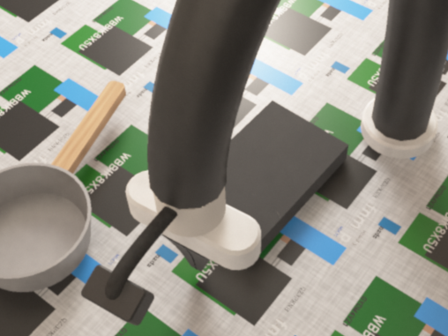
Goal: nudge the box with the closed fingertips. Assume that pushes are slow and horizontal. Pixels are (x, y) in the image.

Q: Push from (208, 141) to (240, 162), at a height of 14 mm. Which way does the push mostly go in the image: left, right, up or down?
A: right

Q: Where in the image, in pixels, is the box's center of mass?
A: (263, 175)

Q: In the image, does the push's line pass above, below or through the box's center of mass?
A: Through it

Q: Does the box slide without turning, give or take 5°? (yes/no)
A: yes
